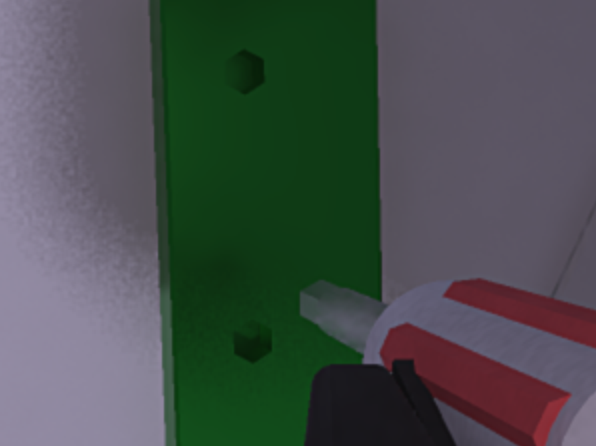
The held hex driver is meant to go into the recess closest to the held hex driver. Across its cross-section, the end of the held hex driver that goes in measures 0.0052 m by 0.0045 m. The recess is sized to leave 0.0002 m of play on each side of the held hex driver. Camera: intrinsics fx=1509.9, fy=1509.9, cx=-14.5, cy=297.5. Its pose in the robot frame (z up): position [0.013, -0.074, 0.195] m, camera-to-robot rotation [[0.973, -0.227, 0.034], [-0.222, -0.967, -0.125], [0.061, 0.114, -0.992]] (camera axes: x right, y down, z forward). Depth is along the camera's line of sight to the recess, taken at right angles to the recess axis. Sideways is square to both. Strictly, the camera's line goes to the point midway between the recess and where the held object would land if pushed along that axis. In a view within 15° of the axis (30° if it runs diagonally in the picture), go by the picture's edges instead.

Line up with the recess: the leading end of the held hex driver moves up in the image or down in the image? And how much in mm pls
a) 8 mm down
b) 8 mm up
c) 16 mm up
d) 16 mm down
a
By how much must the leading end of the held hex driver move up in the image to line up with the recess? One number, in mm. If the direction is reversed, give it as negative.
-8
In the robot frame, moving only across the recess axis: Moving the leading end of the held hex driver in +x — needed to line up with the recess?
no
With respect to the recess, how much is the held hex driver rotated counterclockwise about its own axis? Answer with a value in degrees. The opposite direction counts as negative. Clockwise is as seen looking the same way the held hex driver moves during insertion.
-3
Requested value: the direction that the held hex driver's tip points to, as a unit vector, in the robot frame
[0.07, -0.03, -1.00]
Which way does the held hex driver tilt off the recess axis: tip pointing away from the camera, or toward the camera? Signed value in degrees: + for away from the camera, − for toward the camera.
4
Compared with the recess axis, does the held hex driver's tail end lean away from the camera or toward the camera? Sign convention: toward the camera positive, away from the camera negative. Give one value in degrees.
4
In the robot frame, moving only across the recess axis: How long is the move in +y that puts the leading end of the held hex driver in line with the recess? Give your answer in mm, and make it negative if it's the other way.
-7
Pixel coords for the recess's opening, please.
(252, 341)
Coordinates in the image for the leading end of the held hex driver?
(320, 302)
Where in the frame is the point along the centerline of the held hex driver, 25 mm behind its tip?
(375, 329)
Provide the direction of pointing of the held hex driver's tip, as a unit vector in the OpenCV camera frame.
[0.01, -0.10, 0.99]
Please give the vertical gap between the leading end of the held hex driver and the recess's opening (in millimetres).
22
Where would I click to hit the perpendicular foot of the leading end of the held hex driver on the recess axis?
(299, 369)
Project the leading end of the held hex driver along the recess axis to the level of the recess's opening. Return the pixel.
(270, 282)
